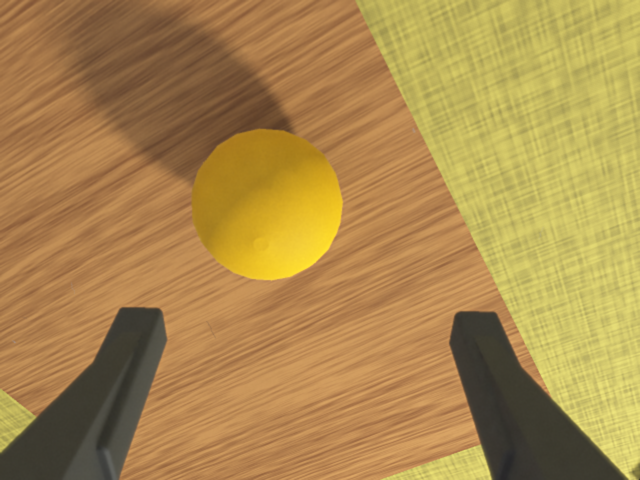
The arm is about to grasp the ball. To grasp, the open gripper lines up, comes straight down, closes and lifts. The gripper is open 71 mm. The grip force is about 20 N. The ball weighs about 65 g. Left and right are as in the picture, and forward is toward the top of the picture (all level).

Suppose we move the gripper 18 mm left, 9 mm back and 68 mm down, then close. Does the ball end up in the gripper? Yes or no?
No

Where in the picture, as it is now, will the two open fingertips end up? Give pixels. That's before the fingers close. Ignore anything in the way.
(163, 222) and (357, 225)

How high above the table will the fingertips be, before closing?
48 mm
